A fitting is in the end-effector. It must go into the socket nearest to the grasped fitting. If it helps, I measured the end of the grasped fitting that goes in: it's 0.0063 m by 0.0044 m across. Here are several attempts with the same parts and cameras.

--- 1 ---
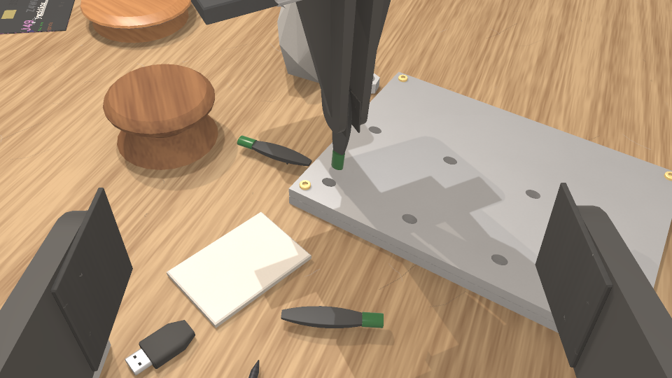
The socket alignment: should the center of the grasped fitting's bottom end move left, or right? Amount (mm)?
3.5 mm left
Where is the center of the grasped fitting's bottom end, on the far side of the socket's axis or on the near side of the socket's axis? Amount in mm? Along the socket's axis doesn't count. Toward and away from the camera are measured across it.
0.6 mm to the near side
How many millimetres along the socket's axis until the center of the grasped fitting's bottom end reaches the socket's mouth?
11.0 mm

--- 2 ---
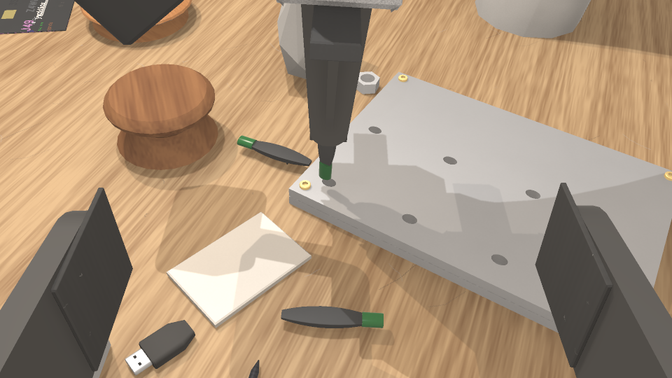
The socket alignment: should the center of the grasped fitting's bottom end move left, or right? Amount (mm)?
2.0 mm right
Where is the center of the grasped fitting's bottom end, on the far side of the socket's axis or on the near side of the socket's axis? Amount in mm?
3.3 mm to the near side
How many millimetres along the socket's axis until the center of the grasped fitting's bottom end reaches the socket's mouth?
7.0 mm

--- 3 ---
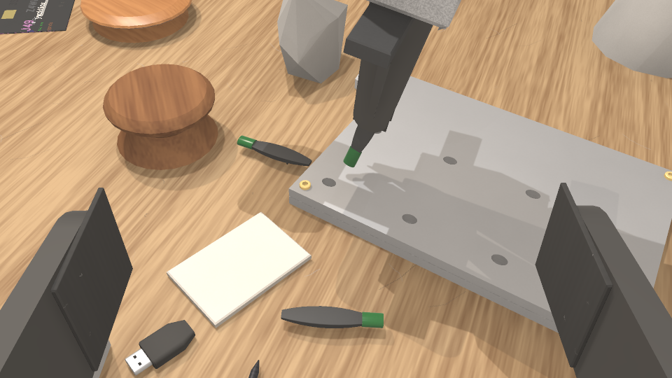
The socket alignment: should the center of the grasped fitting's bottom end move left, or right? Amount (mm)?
8.8 mm left
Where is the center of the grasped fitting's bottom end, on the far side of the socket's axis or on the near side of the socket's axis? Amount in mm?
5.5 mm to the far side
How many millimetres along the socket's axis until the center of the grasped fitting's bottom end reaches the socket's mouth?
7.5 mm

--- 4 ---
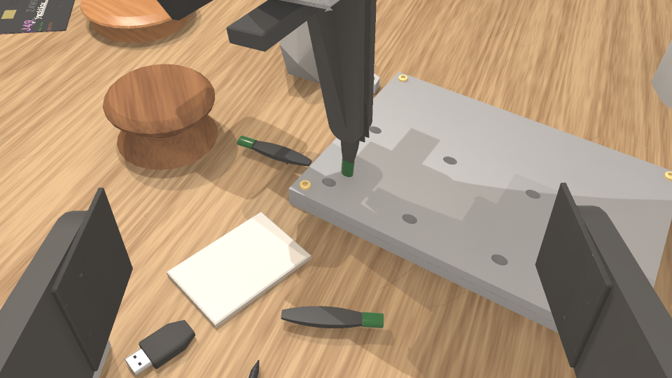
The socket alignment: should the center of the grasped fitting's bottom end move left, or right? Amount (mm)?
8.4 mm left
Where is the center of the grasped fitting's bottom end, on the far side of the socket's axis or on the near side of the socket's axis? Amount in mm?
3.9 mm to the far side
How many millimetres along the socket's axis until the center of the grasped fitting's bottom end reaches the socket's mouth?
2.5 mm

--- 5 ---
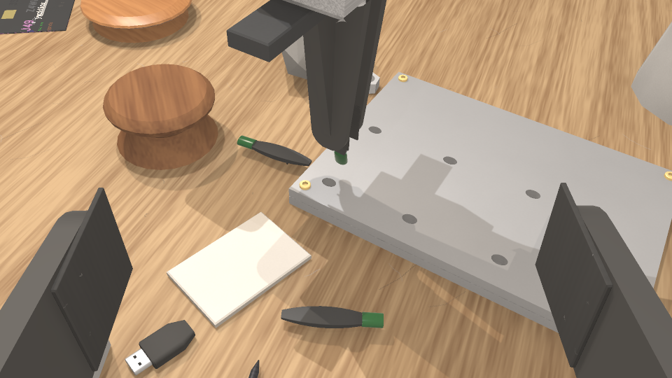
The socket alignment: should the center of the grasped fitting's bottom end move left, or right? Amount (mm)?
5.3 mm left
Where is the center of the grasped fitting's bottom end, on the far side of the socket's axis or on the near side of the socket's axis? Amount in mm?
2.6 mm to the far side
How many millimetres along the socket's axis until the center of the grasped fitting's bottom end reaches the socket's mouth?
12.1 mm
